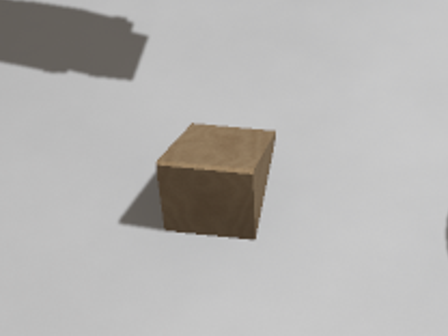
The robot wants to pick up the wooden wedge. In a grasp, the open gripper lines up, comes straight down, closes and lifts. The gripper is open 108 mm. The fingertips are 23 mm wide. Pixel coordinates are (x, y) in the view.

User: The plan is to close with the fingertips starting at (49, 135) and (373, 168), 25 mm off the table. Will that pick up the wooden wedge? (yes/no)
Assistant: yes
